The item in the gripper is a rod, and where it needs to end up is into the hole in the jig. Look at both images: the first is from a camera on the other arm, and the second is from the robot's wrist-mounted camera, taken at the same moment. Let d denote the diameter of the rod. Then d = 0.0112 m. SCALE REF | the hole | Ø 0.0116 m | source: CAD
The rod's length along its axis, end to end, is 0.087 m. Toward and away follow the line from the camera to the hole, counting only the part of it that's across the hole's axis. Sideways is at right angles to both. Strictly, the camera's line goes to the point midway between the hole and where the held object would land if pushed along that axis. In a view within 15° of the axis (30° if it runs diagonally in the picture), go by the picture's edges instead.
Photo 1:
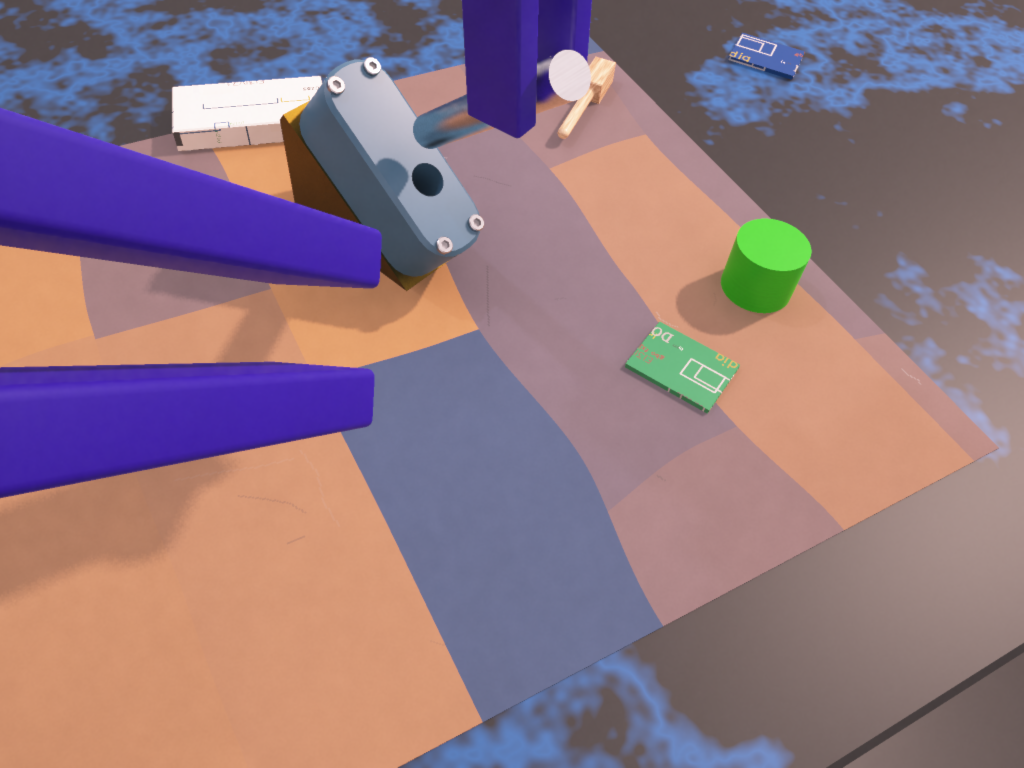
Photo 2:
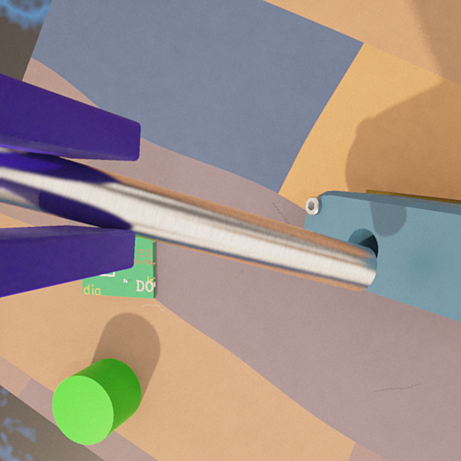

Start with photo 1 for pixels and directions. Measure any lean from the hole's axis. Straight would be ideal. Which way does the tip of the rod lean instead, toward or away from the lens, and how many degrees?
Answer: Away from the lens, 13°
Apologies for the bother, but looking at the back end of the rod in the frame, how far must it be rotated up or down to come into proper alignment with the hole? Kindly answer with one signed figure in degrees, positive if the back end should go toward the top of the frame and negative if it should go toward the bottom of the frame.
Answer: +8°
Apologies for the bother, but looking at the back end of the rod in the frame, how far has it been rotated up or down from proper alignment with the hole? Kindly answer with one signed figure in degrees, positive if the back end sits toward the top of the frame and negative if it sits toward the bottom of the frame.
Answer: -8°
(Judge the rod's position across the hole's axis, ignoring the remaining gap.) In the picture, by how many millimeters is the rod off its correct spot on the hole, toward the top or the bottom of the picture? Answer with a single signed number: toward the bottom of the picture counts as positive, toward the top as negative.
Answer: -11 mm
